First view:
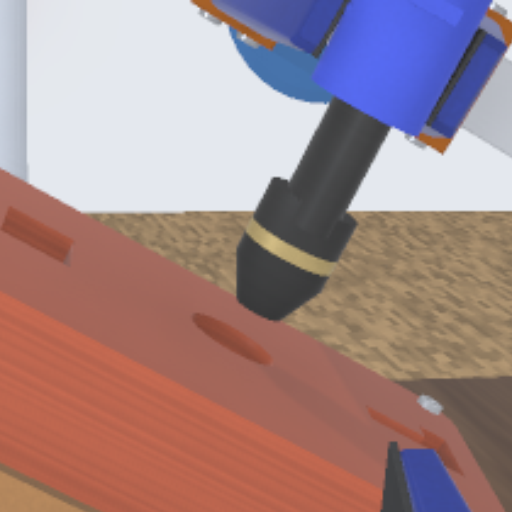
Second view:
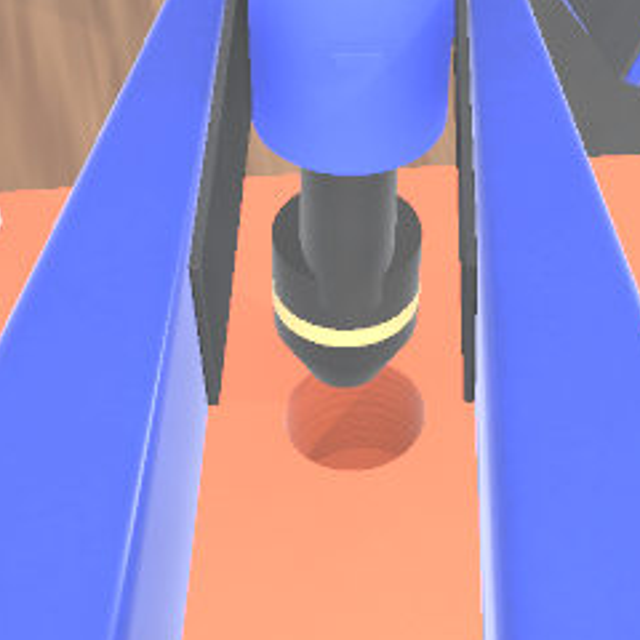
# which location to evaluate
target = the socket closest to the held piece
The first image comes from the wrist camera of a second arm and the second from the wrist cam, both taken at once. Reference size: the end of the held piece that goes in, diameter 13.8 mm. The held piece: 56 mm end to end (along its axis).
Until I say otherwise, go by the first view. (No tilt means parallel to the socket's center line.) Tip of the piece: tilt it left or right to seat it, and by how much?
Left by 3°
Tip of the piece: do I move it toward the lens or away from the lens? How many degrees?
Toward the lens, 2°
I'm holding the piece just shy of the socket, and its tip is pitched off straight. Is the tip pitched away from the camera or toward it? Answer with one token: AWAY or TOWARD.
AWAY
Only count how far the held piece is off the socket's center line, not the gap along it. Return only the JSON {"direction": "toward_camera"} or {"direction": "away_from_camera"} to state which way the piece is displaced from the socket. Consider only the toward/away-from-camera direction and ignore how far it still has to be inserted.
{"direction": "toward_camera"}
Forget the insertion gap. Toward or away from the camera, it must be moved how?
Away from the camera
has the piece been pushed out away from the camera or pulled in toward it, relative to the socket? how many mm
pulled in toward the camera, 1.6 mm
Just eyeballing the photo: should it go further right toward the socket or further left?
It should go further left.
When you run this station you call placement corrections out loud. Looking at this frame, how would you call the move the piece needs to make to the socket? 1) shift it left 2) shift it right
1
